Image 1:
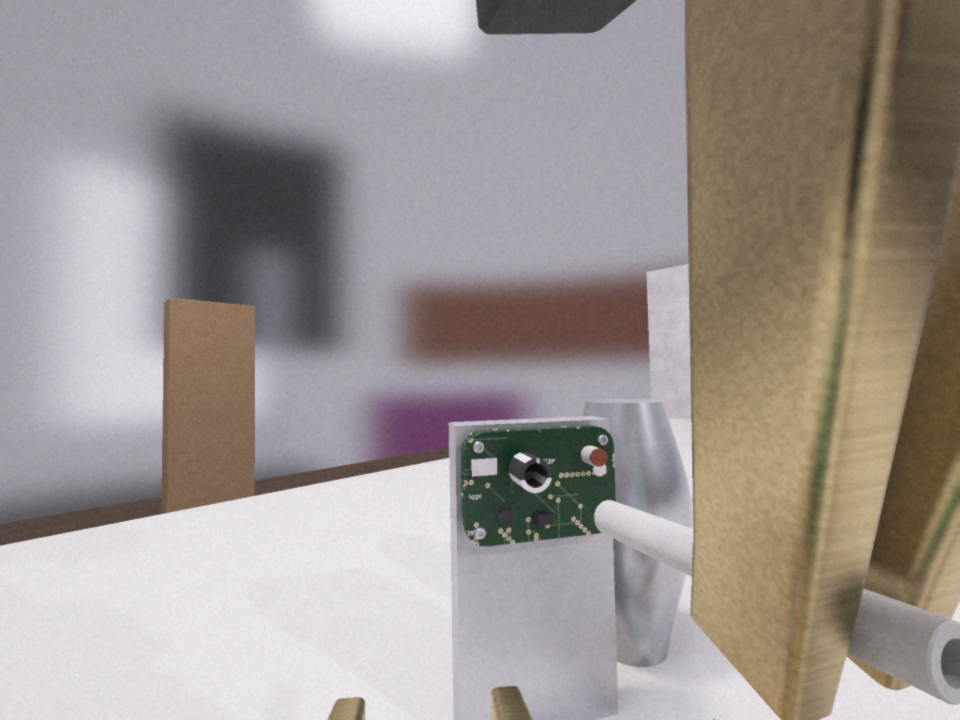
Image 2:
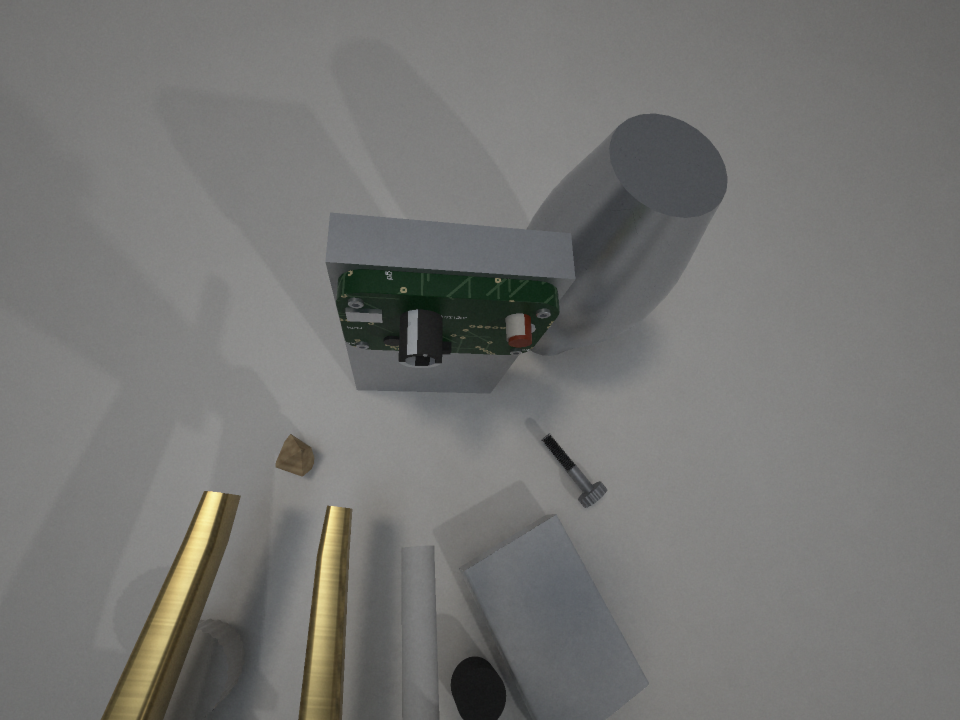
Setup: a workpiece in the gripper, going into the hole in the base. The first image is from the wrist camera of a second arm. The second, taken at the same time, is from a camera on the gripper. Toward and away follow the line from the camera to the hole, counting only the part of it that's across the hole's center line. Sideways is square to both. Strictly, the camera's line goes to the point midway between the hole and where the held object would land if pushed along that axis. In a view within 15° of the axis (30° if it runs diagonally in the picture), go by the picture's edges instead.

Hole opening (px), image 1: (535, 475)
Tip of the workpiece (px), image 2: (417, 546)
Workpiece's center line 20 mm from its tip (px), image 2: (419, 638)
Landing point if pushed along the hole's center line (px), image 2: (421, 361)
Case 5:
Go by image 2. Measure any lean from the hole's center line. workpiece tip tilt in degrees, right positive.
-2
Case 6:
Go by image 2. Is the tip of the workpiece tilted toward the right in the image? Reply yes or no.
no
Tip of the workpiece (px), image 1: (608, 517)
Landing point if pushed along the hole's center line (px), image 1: (536, 475)
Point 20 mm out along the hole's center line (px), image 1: (559, 489)
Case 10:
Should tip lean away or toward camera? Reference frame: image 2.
toward
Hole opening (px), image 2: (420, 361)
